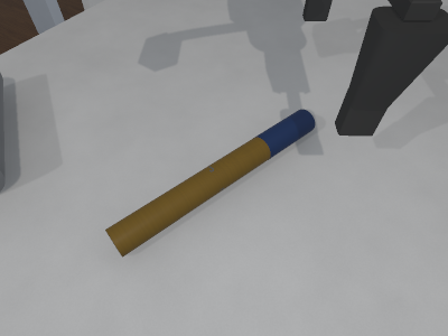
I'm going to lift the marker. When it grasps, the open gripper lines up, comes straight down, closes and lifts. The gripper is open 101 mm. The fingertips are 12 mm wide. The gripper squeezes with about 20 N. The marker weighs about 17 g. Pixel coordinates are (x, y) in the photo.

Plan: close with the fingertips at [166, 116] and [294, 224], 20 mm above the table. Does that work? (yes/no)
no
